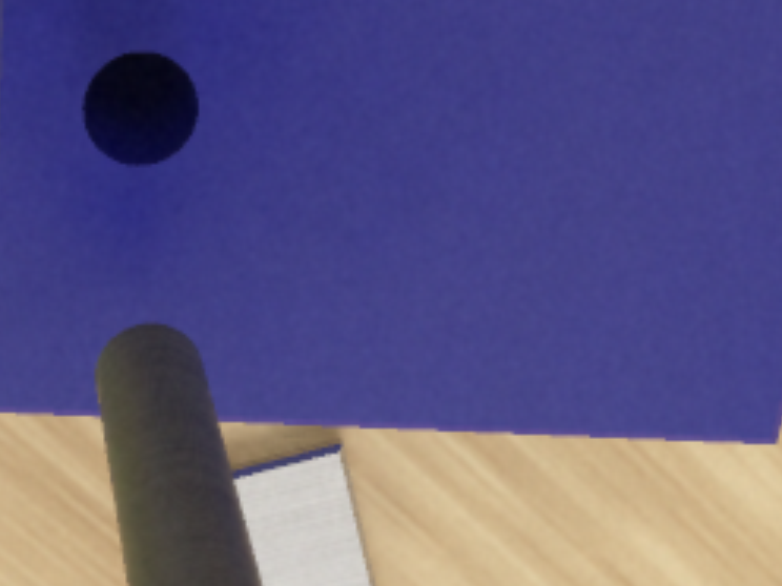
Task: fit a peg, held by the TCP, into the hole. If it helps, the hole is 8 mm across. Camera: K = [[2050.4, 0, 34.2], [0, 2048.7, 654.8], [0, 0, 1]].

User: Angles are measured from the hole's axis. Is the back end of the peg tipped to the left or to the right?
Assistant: right
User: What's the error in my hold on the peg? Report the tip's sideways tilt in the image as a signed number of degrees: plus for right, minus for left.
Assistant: -2°
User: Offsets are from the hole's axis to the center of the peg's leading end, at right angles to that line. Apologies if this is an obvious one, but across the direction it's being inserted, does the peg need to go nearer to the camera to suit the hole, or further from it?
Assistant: nearer
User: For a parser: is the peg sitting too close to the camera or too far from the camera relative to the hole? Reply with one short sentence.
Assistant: It is too far from the camera.
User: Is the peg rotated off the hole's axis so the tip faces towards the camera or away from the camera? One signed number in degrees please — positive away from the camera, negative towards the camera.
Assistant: 0
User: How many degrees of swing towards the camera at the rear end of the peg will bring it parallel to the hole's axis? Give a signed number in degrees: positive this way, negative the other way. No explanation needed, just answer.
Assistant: 0
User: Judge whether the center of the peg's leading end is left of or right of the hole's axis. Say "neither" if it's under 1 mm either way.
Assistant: Left
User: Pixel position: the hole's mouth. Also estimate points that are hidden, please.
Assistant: (140, 109)
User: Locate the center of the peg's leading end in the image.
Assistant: (148, 373)
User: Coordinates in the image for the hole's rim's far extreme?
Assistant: (148, 165)
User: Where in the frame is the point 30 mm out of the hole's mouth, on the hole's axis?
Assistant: (166, 266)
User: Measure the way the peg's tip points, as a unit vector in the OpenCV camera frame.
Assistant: [-0.04, -0.52, 0.85]
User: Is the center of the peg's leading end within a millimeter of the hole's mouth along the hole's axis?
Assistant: No
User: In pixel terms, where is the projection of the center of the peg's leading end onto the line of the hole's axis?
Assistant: (151, 174)
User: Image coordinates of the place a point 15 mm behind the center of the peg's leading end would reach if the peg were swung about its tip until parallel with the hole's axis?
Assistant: (161, 474)
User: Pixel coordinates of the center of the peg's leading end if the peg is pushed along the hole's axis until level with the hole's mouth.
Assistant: (139, 295)
